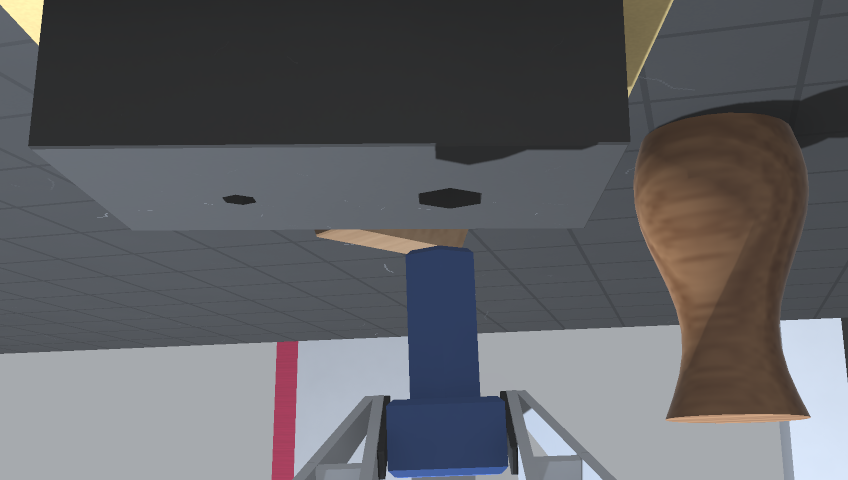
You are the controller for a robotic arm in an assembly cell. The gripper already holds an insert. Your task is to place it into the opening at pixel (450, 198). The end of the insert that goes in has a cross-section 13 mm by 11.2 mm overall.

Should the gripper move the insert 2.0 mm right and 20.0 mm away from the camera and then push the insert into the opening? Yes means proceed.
No. Swing the insert's back end 2 deg left, pivoting on its tip. Then make that move, and slide it straight in.
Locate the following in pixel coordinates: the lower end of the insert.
(439, 253)
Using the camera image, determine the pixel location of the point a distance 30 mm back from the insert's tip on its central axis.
(446, 434)
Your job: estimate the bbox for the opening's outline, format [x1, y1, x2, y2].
[418, 188, 481, 208]
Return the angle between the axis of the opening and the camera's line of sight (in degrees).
73 deg
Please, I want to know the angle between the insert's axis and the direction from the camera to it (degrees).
77 deg
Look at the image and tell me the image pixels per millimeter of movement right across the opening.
5.2
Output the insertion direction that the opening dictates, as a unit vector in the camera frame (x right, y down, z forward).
[0.00, -0.97, 0.24]
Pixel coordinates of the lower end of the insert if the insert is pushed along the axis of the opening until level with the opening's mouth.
(439, 165)
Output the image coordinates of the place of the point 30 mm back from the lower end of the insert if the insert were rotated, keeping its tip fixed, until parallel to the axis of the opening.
(439, 434)
